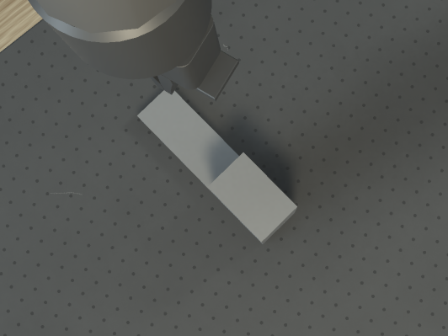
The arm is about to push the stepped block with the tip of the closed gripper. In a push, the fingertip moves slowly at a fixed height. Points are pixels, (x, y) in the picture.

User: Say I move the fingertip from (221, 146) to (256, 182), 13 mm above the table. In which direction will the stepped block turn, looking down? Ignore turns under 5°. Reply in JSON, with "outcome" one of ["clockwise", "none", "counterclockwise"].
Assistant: {"outcome": "clockwise"}
